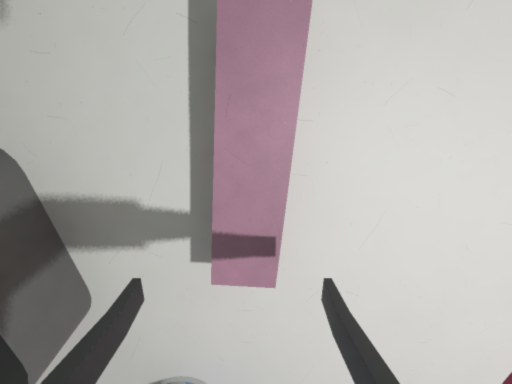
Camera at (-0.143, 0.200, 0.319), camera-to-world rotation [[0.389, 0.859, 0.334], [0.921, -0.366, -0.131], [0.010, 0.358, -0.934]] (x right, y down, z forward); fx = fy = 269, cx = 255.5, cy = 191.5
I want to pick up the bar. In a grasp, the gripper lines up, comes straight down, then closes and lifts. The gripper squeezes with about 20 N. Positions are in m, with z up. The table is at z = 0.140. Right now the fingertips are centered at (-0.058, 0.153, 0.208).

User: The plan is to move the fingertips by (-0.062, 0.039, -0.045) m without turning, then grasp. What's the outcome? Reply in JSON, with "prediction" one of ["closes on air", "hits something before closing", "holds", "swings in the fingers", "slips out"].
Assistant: {"prediction": "holds"}

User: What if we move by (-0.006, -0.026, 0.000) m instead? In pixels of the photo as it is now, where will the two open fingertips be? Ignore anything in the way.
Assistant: (92, 296) and (270, 296)

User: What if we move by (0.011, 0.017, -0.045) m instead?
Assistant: (198, 246) and (335, 247)

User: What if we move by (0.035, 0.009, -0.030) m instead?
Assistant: (201, 291) and (341, 291)

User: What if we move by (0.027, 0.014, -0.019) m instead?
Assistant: (198, 292) and (349, 292)

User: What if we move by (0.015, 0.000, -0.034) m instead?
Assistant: (174, 268) and (316, 269)

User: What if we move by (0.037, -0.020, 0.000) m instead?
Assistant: (147, 348) and (309, 348)

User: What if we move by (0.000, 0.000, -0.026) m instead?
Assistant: (159, 259) and (312, 259)

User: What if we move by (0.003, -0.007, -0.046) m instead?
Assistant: (161, 248) and (297, 248)
